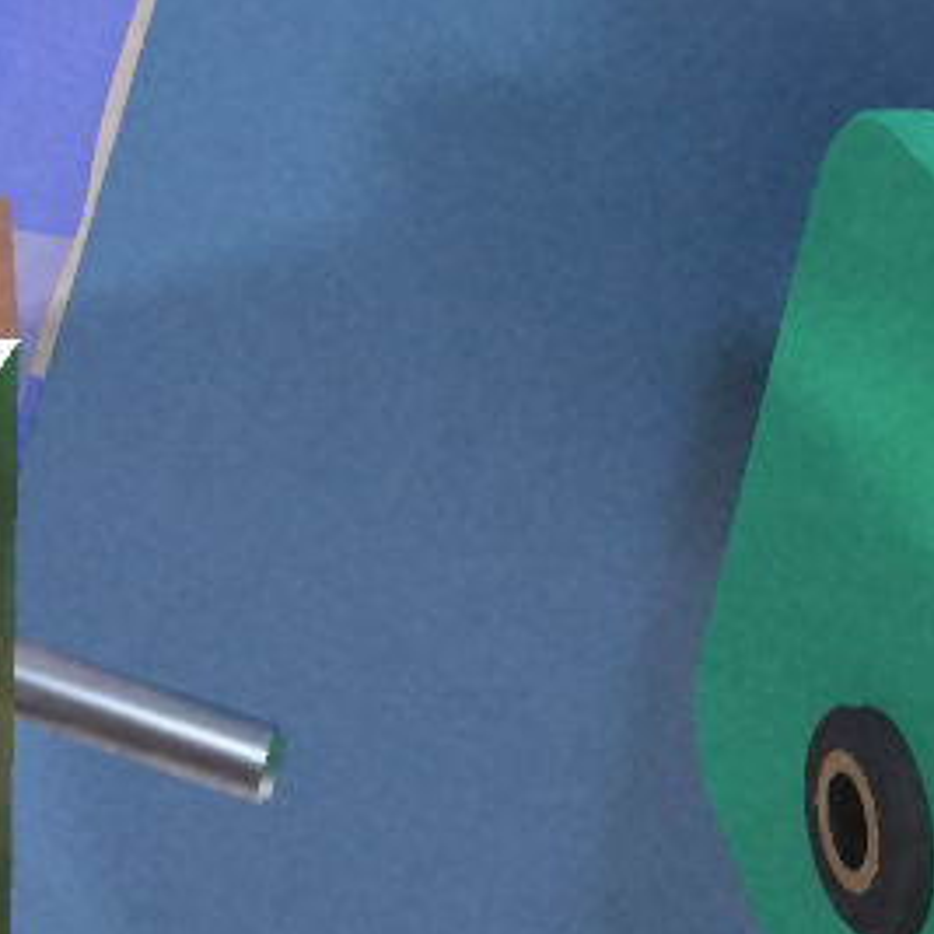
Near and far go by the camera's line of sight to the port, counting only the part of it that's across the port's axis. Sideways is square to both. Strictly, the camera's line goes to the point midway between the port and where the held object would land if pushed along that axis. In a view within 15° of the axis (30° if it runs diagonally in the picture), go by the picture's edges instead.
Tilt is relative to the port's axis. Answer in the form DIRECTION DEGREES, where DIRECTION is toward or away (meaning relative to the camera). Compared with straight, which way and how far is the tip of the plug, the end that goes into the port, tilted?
toward 10.8
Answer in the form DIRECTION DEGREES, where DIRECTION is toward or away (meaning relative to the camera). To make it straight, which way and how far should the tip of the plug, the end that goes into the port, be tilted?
away 10.8
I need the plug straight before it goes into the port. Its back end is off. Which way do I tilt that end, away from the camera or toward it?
Toward the camera.
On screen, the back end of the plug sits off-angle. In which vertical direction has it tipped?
Up
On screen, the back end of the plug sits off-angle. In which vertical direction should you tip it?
Down
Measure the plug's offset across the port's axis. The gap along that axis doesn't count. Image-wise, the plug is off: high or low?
High
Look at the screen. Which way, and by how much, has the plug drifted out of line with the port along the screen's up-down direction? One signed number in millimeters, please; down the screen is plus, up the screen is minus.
-1.0 mm
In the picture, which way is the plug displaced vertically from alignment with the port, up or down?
Up
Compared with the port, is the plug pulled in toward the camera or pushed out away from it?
Pulled in
